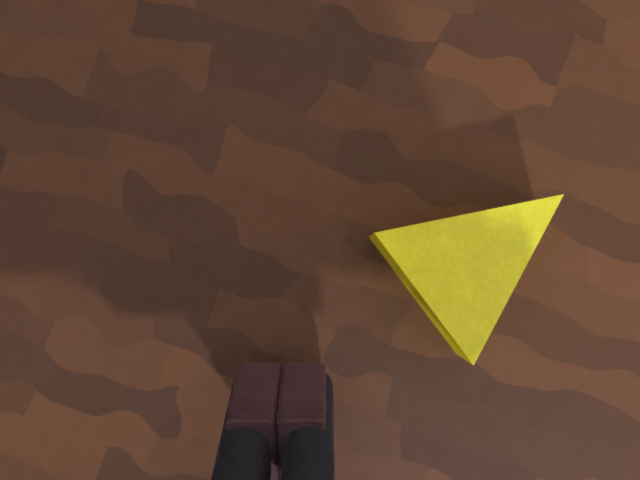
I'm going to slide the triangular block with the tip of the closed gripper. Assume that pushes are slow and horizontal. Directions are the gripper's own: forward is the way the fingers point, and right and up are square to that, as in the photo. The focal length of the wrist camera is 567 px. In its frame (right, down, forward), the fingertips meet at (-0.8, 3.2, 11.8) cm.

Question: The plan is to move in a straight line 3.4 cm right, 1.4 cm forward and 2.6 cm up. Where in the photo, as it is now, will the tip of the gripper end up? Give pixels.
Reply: (442, 249)

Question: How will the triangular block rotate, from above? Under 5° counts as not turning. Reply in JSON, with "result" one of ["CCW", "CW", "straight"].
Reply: {"result": "CW"}

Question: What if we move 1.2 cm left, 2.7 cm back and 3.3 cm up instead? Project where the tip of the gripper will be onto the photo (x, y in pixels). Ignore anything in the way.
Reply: (172, 344)

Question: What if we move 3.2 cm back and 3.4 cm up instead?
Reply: (255, 359)
